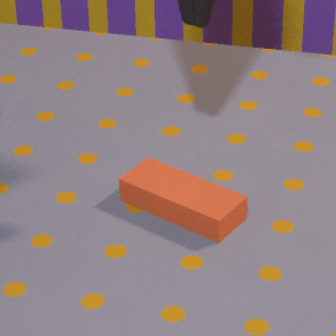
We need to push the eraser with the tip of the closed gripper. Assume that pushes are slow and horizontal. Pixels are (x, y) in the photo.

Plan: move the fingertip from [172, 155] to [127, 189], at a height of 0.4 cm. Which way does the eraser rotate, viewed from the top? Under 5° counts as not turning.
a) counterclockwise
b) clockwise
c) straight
a
